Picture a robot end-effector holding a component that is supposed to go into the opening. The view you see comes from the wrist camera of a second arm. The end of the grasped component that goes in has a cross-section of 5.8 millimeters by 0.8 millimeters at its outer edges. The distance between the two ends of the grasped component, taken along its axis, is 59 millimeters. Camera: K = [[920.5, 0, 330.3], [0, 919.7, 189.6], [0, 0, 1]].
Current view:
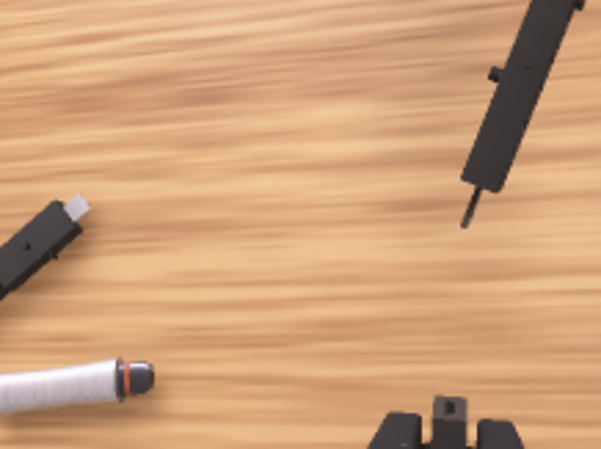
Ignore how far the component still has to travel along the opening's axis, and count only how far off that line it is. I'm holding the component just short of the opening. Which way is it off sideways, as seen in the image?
Right.
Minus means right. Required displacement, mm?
1 mm
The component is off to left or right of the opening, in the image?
Right
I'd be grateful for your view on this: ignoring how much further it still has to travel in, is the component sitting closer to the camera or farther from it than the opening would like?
farther
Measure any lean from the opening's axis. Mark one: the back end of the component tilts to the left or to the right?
right
